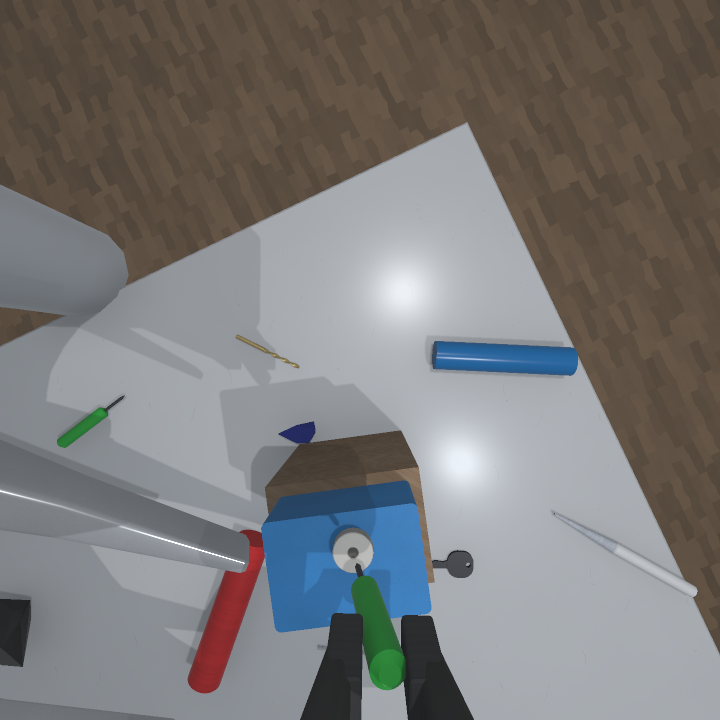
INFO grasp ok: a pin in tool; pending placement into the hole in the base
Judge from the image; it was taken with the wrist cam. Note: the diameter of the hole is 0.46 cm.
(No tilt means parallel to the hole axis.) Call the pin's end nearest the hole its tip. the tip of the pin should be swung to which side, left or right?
right

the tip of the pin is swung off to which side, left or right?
left

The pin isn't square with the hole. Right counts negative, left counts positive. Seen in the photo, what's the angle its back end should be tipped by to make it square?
8°

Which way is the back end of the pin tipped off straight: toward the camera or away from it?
The back end is tipped toward the camera.

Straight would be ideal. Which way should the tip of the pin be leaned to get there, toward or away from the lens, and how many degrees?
Toward the lens, 5°

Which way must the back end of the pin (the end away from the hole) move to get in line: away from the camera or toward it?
Away from the camera

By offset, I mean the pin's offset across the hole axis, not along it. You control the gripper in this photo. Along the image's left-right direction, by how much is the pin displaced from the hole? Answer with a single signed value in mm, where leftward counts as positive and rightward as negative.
-1.9 mm

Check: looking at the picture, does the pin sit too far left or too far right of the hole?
Too far right

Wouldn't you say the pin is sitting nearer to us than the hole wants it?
Yes

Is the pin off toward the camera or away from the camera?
toward the camera
